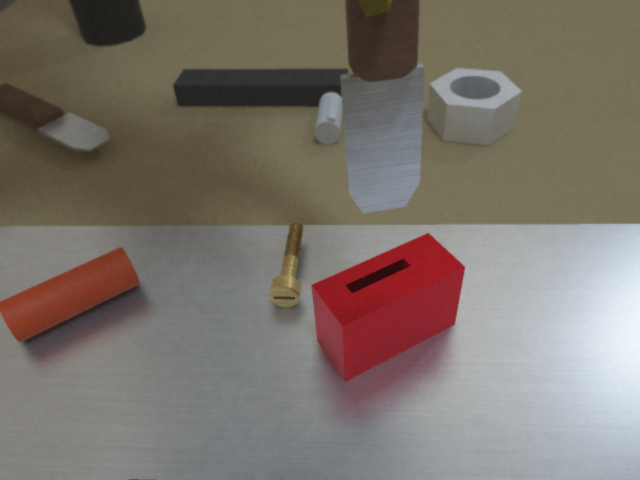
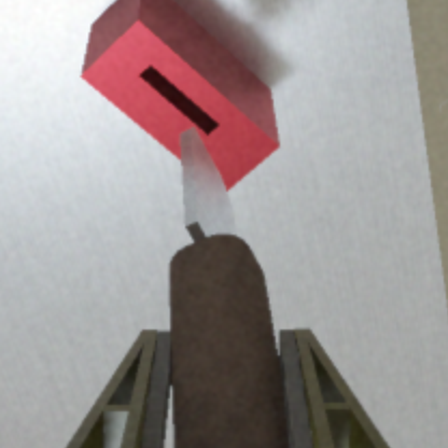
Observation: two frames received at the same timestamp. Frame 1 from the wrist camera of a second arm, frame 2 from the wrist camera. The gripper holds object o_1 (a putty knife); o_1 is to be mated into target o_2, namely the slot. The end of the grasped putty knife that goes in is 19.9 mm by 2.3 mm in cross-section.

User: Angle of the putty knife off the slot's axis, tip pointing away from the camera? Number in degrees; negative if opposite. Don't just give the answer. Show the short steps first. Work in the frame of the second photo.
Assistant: If it were straight, the putty knife would be seen about 30° from end-on
It's seen about 28° from end-on
Its back end leans 30 - 28 = 2° nearer to the camera, so its tip points further from the camera
Answer: 2
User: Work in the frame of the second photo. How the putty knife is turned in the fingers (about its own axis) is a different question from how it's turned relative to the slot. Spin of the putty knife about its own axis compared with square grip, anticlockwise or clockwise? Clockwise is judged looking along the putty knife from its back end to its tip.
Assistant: Anticlockwise
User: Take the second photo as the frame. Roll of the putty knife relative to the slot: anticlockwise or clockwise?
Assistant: Clockwise
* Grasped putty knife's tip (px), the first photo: [383, 208]
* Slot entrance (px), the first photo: [378, 275]
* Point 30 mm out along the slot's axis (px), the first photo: [380, 199]
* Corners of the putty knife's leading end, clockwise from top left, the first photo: [362, 210], [404, 204], [405, 206], [362, 213]
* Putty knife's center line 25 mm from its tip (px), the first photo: [383, 131]
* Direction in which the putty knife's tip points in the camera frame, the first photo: [0.08, 0.76, 0.65]
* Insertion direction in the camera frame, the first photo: [0.06, 0.73, 0.68]
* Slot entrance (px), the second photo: [179, 100]
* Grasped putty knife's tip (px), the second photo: [205, 152]
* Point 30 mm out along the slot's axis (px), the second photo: [179, 171]
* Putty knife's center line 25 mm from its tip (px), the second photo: [211, 217]
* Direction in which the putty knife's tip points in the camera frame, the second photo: [-0.07, -0.49, 0.87]
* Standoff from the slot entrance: 22.5 mm
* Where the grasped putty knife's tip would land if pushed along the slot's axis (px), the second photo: [203, 100]
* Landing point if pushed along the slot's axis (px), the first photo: [382, 263]
